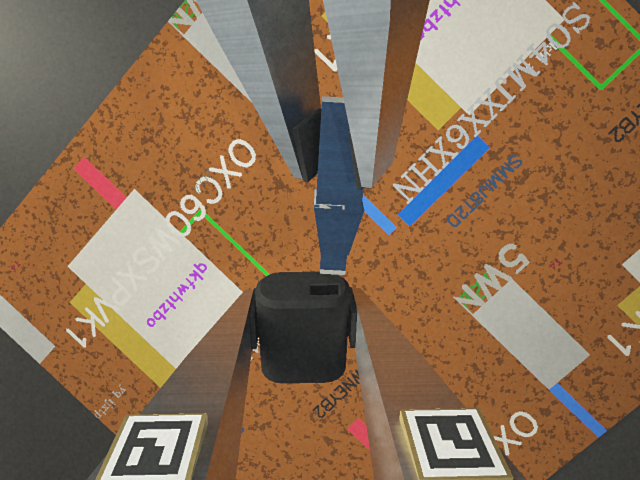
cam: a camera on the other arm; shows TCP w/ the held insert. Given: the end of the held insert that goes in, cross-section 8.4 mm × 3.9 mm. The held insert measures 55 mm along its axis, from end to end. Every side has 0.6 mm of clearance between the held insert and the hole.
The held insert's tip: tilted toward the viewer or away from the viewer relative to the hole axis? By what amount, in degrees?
5° toward

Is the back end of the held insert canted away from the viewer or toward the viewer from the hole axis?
Away

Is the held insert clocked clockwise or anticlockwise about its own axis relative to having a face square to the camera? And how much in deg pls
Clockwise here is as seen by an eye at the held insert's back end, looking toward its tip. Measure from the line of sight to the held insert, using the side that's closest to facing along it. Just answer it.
4° anticlockwise

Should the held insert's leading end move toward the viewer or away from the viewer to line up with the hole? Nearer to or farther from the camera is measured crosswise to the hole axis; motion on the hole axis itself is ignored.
Toward

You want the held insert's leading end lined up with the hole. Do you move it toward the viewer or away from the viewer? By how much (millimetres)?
3.1 mm toward

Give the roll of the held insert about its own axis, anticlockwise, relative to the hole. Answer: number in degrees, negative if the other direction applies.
-3

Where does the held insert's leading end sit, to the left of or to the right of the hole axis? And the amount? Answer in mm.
2.3 mm right

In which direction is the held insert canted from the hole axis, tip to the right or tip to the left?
Left

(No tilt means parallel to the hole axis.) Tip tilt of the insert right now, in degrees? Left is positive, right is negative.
+3°

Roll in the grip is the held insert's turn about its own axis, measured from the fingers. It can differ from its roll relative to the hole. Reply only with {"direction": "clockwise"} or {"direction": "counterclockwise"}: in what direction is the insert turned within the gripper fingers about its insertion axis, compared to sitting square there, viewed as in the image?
{"direction": "counterclockwise"}

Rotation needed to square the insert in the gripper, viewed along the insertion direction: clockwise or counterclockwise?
Clockwise
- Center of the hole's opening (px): (325, 289)
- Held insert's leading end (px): (332, 271)
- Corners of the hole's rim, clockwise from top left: (310, 284), (338, 284), (339, 293), (310, 294)
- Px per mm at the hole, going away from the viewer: 1.9
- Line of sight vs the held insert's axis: 59°
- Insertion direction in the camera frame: [0.00, 0.86, 0.51]
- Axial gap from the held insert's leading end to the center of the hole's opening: 5.1 mm
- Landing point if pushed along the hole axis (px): (331, 283)
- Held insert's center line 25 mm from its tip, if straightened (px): (334, 204)
